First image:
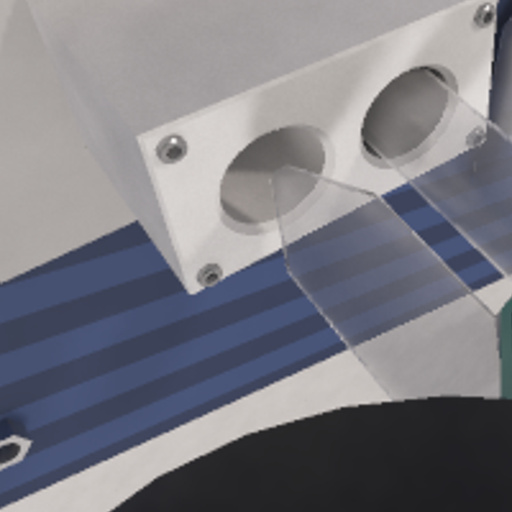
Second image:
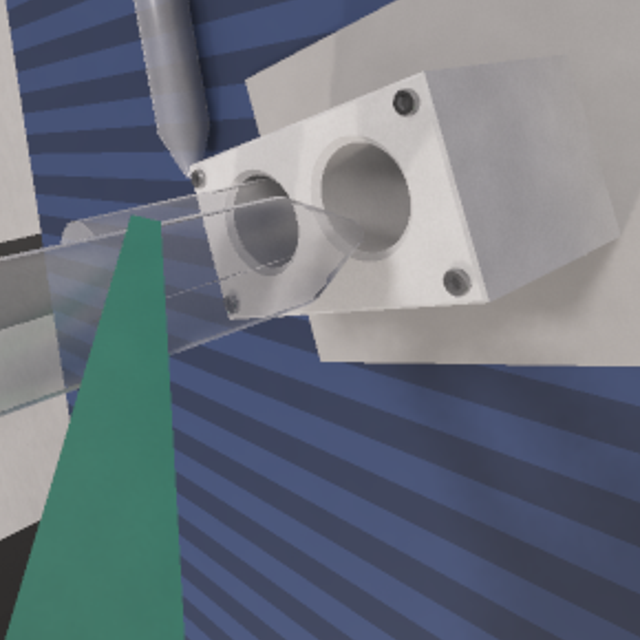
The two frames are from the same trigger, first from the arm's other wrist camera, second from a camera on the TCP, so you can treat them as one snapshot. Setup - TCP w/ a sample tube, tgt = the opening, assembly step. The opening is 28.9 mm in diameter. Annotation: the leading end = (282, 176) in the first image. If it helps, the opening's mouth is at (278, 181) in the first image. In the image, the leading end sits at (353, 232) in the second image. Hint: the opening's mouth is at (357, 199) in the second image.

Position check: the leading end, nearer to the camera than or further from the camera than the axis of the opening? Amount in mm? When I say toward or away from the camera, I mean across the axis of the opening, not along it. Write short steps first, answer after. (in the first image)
The first image: leading end at (282, 176), opening at (278, 181)
The second image: leading end at (353, 232), opening at (357, 199)
Let g be the gap along the axis, d the offset away from the first image's camera, and s the offset to the right in the first image
s ≈ 1.5 mm
In the first image it looks -0.2 mm out along the axis: 0.76 g + 0.65 d = -0.2
In the second image it looks 7.6 mm across the axis (down is positive): -0.94 d + 0.35 s = 7.6
Solving: g = 6.2 mm, d = -7.5 mm
So: 7.5 mm nearer
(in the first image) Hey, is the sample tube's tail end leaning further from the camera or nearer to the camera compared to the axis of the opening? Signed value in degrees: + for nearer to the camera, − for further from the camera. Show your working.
If it were straight, the sample tube would be seen about 49° from end-on
It's seen about 50° from end-on
Its tail end leans 50 - 49 = 1° further from the camera, so its leading end points nearer to the camera
So: -1
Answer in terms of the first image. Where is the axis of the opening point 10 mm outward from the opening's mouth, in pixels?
(300, 205)
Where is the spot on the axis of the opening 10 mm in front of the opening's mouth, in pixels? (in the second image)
(331, 206)
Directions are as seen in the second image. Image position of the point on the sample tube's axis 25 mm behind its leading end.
(280, 253)
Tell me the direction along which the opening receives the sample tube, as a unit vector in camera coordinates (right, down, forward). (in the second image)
[0.79, -0.17, 0.59]
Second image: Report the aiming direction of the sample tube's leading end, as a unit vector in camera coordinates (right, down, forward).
[0.80, -0.16, 0.59]
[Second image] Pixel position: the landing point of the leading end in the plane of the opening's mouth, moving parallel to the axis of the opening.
(370, 227)
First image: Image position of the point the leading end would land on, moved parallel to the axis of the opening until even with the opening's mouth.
(269, 161)
